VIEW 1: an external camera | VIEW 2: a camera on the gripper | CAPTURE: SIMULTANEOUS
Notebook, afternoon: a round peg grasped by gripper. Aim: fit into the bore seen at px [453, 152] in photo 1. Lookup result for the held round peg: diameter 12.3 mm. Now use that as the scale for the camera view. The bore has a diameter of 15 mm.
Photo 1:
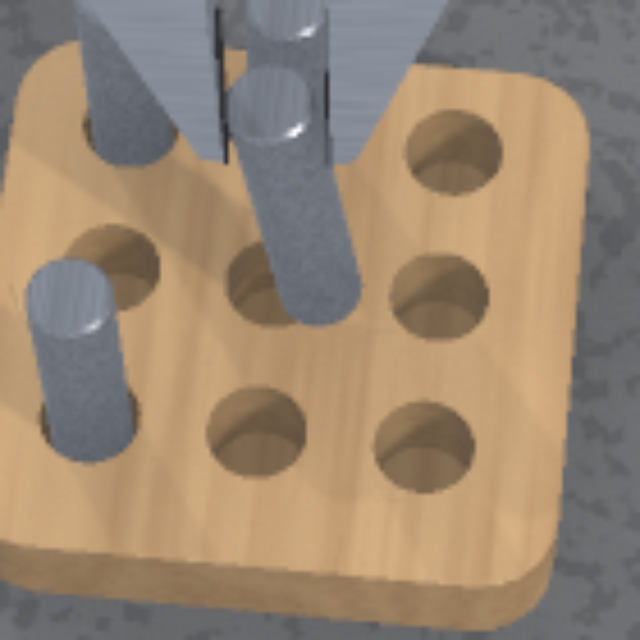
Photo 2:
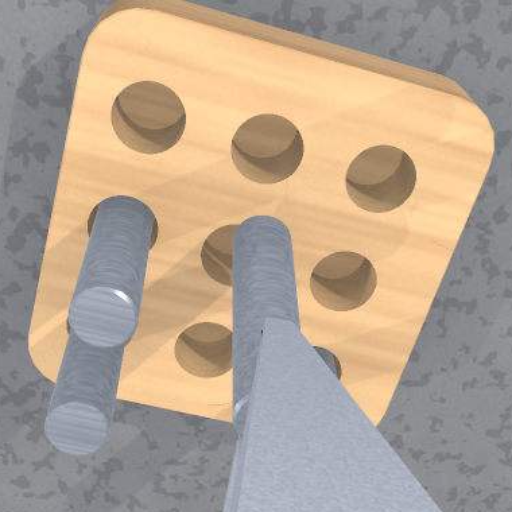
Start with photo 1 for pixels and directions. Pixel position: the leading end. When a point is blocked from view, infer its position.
[321, 291]
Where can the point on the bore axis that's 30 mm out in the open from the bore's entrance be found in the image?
[458, 50]
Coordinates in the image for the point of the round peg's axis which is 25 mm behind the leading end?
[299, 211]
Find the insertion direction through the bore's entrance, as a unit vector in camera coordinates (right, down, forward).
[0.01, 0.40, 0.92]
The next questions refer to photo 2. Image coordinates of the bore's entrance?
[148, 118]
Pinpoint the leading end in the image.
[262, 239]
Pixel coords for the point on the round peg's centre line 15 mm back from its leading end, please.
[263, 278]
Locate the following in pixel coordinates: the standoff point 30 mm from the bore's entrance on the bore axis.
[137, 169]
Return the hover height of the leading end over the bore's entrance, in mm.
5.6
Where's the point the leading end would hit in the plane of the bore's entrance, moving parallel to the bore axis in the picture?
[260, 228]
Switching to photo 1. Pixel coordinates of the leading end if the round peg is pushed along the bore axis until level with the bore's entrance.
[322, 308]
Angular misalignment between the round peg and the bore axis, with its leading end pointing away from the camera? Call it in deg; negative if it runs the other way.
0.2
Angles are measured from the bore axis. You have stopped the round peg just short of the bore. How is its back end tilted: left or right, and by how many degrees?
Left, 6.5°
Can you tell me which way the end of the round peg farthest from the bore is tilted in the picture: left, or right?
Left
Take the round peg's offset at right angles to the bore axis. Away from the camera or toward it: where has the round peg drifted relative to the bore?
Toward it
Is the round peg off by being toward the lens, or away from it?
Toward the lens, 26.8 mm.
